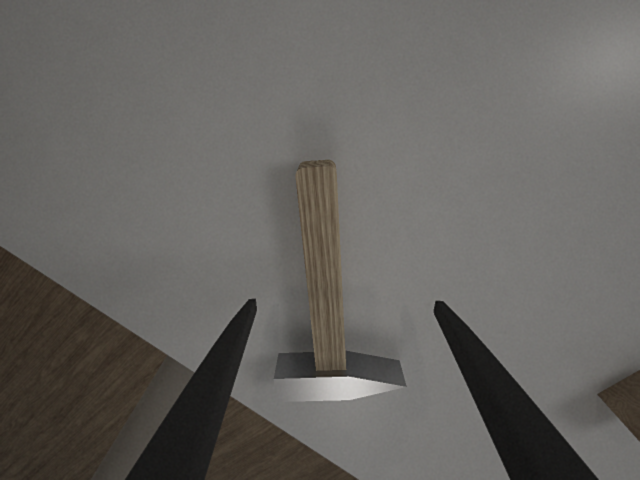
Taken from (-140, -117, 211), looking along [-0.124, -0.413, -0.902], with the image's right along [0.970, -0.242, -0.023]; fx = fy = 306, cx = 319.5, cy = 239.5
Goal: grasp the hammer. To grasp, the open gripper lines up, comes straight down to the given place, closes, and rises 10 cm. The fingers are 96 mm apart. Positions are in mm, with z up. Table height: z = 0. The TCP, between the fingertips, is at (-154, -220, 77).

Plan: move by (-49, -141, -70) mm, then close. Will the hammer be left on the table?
Yes

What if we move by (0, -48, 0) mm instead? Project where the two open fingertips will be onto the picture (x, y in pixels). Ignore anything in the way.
(282, 366) and (441, 368)

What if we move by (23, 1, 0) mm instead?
(296, 294) and (478, 296)
